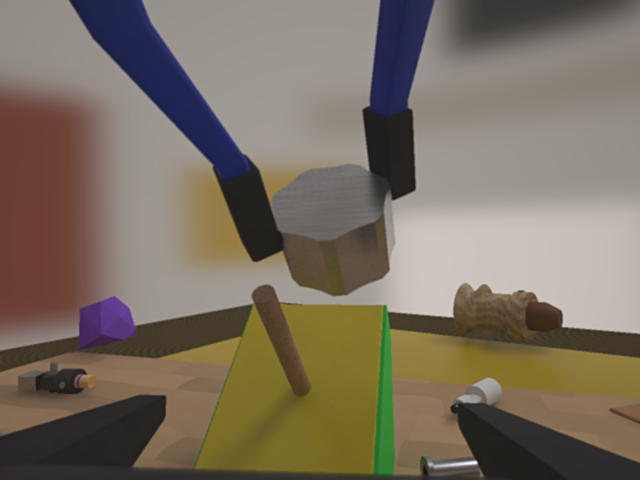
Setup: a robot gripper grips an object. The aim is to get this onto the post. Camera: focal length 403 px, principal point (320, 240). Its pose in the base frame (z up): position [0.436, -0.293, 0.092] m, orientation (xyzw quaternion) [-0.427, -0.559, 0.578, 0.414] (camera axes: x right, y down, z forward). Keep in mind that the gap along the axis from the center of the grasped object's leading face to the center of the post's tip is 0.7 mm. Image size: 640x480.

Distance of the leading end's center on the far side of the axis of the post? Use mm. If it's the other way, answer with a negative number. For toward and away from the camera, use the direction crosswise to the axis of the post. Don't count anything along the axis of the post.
6

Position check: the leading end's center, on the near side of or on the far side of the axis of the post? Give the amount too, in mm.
far side, 6 mm

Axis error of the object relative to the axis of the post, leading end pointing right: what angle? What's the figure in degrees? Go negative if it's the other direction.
1

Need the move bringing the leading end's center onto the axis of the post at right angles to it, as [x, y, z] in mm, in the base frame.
[12.9, -21.0, -10.4]

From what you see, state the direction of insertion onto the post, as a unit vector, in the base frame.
[-0.66, -0.03, -0.75]

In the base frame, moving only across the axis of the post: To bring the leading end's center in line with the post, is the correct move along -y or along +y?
-y

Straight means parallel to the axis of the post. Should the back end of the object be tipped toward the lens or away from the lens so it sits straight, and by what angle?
Away from the lens, 2°

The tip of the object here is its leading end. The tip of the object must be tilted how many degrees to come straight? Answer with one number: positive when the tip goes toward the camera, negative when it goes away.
+2°

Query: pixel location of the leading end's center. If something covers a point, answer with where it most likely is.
(340, 253)

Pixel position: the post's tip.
(263, 293)

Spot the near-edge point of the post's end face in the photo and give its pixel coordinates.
(264, 302)

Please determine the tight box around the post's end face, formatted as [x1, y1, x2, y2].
[251, 284, 274, 302]

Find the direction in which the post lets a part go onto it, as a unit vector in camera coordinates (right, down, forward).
[0.18, 0.75, 0.64]

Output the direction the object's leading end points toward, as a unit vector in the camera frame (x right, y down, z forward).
[0.19, 0.73, 0.66]

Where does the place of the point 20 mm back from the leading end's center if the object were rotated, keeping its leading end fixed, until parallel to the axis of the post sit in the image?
(329, 201)

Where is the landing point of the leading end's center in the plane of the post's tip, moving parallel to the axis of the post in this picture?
(341, 255)
